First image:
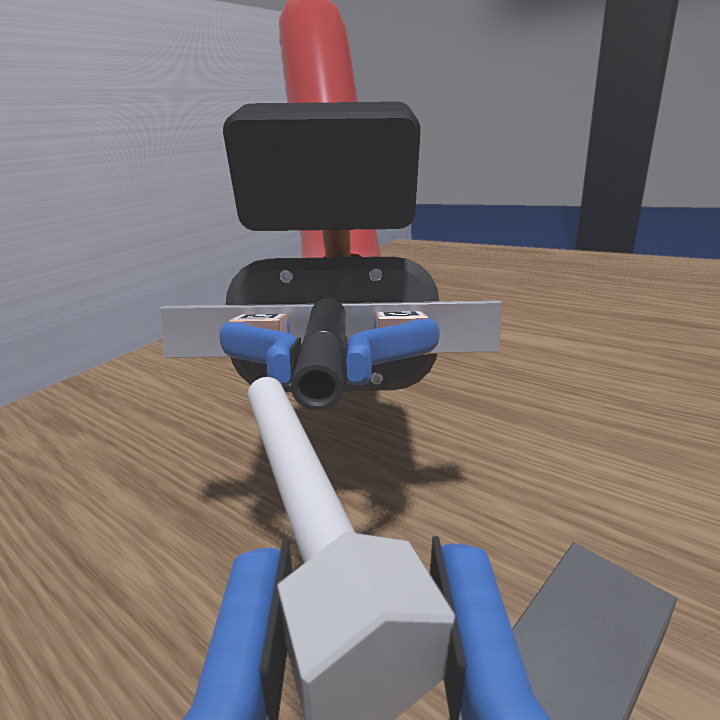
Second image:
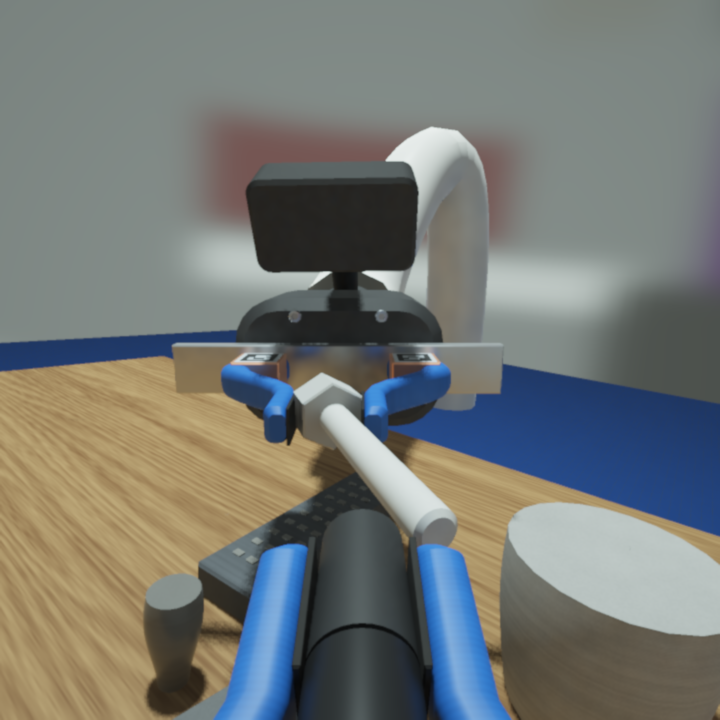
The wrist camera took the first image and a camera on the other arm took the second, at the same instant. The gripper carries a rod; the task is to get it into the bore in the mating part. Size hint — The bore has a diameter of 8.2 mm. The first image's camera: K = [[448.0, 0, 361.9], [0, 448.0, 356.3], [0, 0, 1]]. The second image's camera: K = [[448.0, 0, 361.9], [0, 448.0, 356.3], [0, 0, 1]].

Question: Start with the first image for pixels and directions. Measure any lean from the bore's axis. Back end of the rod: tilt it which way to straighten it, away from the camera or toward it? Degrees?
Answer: Away from the camera, 6°
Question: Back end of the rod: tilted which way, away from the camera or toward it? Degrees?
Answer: Toward the camera, 6°
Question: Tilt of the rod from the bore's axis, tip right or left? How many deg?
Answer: 20° left
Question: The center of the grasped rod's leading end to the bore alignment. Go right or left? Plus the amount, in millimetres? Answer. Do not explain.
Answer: 11 mm right
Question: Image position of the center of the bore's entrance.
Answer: (316, 388)
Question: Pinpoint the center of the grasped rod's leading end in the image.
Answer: (264, 391)
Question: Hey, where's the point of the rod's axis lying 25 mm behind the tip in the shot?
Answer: (290, 453)
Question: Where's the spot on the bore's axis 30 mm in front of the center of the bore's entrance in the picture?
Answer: (303, 472)
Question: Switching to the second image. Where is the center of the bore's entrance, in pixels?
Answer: (362, 545)
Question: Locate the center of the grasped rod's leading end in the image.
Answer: (439, 535)
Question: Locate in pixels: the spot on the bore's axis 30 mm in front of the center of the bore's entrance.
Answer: (362, 456)
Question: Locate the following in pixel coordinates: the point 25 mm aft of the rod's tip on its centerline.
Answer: (376, 465)
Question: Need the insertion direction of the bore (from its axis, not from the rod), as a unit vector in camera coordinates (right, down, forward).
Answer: [0.00, 0.22, -0.98]
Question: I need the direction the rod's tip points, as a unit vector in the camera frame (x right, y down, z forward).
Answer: [0.35, 0.21, -0.91]
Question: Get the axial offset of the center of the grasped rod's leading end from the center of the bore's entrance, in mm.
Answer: 2
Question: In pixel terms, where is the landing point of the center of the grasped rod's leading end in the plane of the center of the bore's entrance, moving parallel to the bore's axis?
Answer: (440, 542)
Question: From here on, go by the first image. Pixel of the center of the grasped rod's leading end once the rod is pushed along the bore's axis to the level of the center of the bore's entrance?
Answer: (266, 387)
